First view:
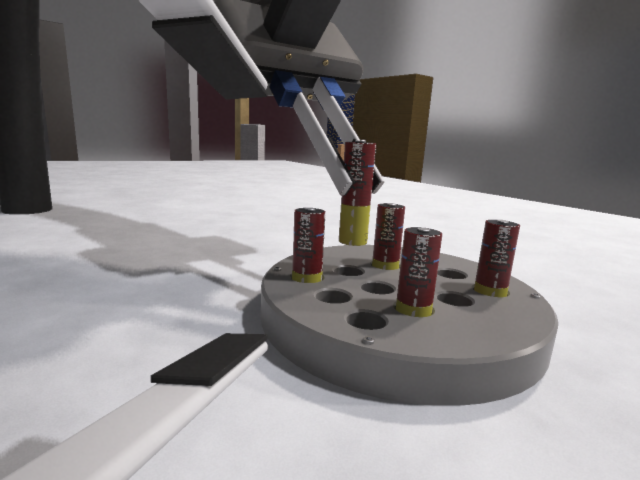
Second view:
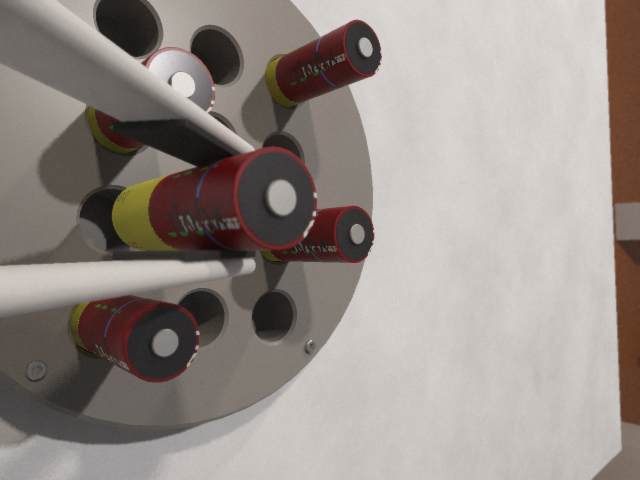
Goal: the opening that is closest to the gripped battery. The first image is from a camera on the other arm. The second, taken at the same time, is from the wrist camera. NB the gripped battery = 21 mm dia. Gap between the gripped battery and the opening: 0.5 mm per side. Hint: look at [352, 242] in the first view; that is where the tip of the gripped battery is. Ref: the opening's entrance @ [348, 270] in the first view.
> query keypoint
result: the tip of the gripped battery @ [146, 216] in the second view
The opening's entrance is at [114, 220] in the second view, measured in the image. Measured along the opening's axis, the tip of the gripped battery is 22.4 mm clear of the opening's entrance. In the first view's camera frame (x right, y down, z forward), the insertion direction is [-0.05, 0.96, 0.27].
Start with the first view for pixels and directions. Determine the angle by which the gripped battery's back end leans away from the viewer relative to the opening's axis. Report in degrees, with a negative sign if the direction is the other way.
0.0
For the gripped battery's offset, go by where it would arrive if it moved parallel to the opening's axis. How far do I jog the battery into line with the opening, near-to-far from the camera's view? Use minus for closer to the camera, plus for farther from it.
+1.8 mm
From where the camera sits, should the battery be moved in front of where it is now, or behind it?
behind
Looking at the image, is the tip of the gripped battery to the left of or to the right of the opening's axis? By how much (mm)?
Right, 1.5 mm
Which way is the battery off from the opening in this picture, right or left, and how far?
Right, 1.5 mm
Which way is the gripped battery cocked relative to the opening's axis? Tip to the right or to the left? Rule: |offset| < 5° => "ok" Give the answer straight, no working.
ok
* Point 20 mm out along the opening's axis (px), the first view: [350, 244]
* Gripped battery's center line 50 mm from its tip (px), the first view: [358, 172]
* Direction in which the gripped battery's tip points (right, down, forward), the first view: [-0.05, 0.96, 0.27]
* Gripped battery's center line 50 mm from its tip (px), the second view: [228, 205]
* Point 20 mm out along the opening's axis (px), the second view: [136, 217]
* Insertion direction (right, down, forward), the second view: [-0.65, 0.02, 0.76]
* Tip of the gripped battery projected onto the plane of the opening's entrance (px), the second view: [121, 220]
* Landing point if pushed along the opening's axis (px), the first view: [350, 271]
